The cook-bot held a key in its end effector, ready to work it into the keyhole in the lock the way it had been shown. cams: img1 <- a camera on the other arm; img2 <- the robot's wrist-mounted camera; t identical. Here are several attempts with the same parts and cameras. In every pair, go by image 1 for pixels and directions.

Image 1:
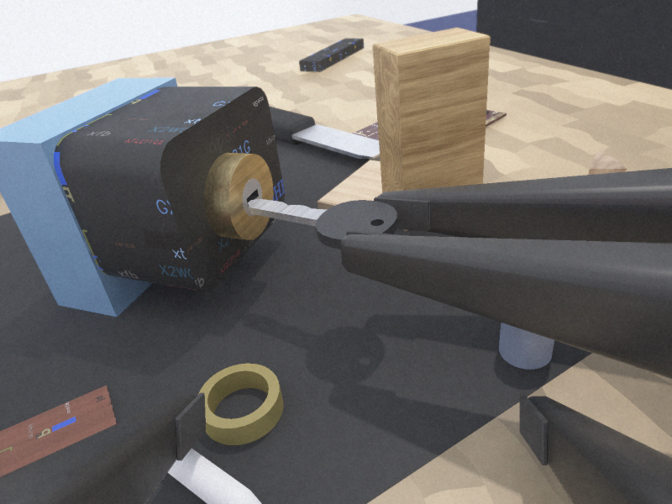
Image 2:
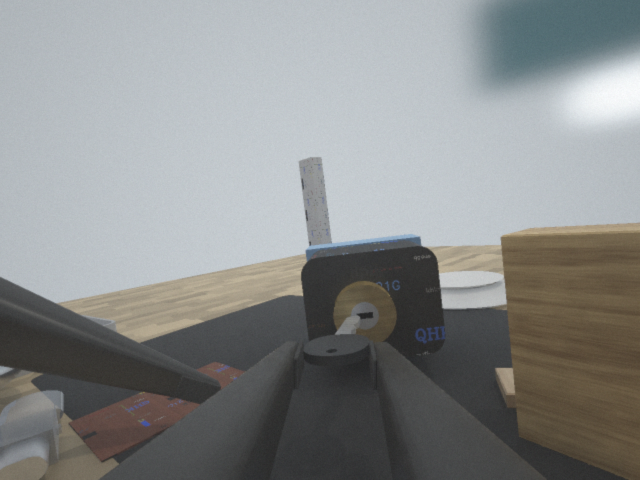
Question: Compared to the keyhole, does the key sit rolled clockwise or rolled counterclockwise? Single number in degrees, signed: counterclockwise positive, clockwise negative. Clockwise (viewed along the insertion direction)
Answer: 0
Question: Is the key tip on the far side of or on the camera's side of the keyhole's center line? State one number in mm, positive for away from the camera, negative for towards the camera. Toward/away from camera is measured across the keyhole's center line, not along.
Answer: -3.7
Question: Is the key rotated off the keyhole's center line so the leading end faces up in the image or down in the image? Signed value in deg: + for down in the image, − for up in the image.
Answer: -4
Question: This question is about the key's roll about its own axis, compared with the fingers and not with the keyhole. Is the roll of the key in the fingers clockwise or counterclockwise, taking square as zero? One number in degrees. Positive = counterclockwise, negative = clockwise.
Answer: 6
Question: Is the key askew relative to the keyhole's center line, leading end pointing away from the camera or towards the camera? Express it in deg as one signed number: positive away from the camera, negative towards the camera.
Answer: 10
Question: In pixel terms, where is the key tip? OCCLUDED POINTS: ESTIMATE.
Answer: (250, 204)

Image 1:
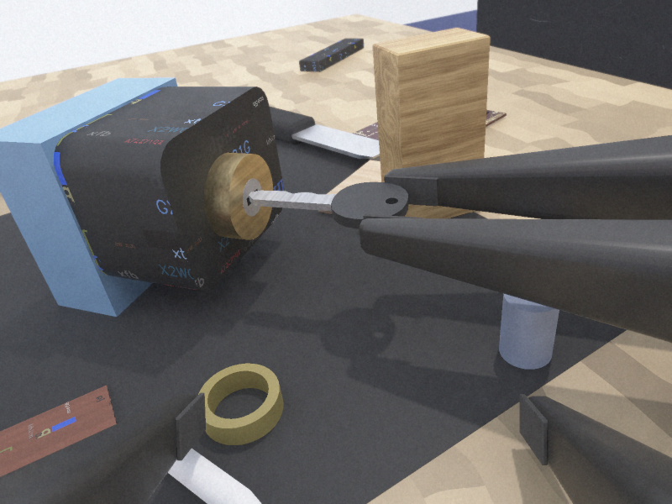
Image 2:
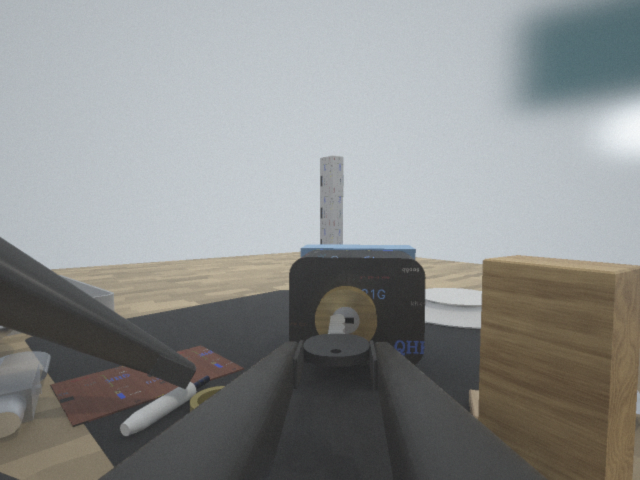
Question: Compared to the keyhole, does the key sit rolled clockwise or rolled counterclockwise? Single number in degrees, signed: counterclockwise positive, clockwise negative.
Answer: 1
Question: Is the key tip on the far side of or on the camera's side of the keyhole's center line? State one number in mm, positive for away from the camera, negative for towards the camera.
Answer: -4.0
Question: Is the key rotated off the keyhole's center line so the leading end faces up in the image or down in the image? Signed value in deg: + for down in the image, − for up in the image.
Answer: 1
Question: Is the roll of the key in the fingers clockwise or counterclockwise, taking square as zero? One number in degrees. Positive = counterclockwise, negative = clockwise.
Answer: 0
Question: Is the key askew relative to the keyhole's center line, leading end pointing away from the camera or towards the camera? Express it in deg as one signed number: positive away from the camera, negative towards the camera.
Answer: -2
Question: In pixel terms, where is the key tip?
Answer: (250, 196)

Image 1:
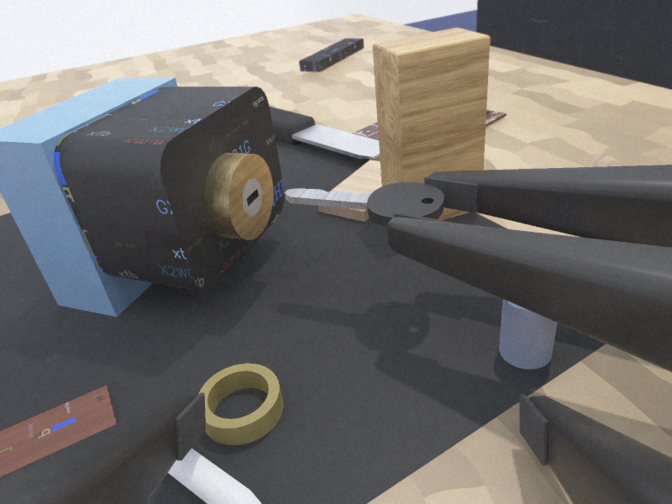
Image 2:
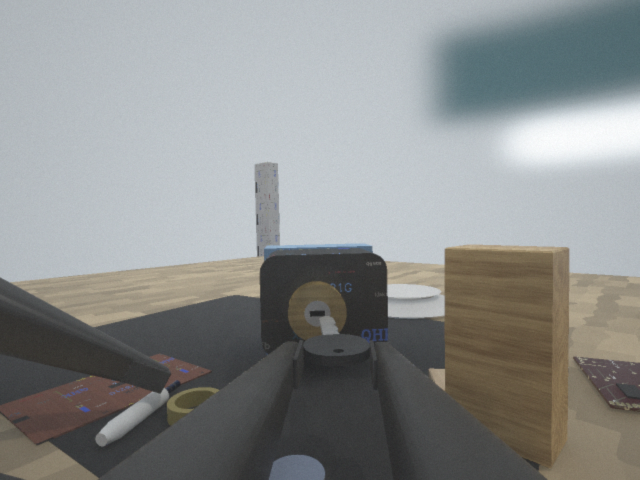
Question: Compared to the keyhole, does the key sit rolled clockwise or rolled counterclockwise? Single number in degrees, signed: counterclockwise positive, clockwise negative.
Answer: 0
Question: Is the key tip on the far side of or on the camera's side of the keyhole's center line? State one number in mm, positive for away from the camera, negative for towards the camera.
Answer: 3.1
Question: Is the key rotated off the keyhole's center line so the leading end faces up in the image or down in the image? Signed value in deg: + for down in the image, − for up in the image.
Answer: 0
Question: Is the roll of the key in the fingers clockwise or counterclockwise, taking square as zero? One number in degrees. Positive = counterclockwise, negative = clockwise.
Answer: 0
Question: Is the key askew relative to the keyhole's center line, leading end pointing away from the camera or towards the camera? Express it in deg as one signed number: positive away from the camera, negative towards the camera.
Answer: 0
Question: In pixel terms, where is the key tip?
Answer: (286, 194)

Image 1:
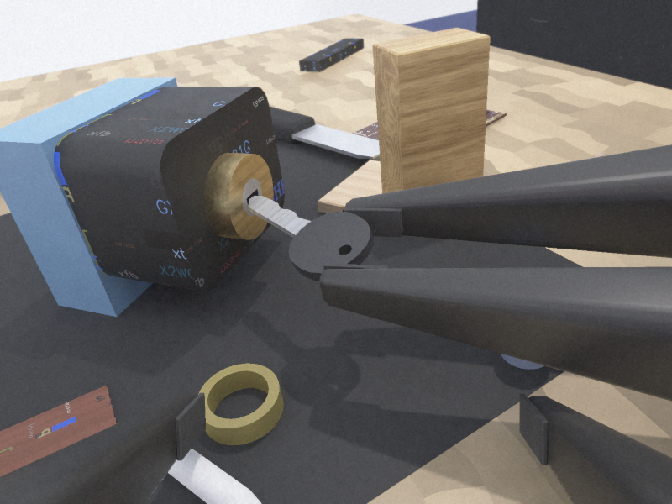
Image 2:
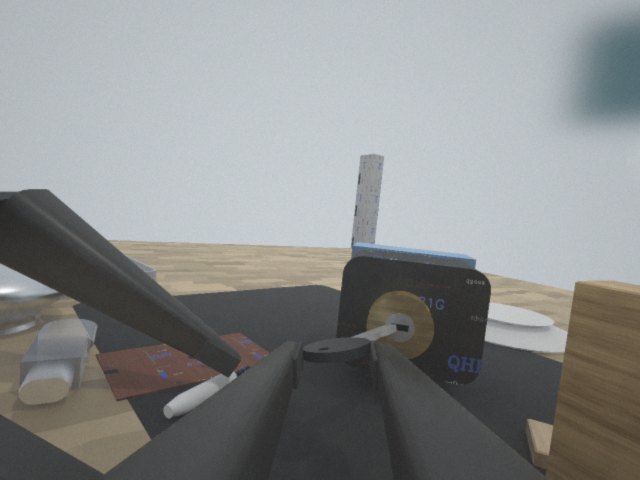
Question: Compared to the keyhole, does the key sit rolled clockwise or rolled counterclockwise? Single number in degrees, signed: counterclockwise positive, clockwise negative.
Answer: 16
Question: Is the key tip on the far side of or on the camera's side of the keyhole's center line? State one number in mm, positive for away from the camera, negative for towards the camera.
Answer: -2.4
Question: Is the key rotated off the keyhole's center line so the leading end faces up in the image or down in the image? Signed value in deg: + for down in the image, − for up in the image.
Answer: -15
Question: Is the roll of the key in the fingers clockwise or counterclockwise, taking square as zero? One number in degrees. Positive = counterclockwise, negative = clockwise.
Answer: 8
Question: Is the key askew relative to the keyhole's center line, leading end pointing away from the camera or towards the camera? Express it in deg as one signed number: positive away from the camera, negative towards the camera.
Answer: 25
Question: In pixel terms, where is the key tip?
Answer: (253, 200)

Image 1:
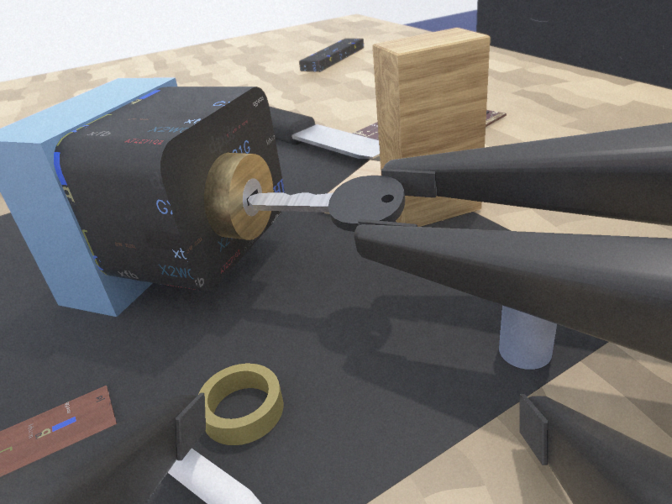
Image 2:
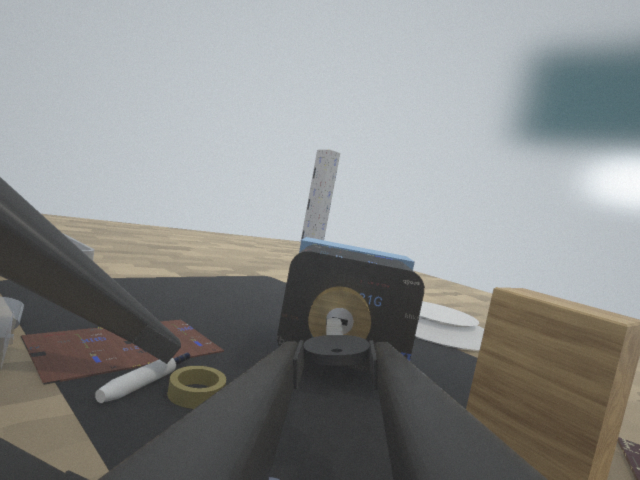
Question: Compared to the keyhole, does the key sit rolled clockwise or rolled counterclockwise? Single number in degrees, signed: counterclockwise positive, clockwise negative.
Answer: 12
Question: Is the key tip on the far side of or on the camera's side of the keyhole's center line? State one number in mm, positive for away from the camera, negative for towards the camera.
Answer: -2.1
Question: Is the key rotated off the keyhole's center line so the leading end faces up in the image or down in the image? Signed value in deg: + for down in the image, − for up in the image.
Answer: 4
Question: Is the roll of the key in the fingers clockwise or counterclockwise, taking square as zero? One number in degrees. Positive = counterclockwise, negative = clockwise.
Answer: 0
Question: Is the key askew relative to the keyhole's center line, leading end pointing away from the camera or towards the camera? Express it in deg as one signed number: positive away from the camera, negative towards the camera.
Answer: 0
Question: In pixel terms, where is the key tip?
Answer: (249, 200)
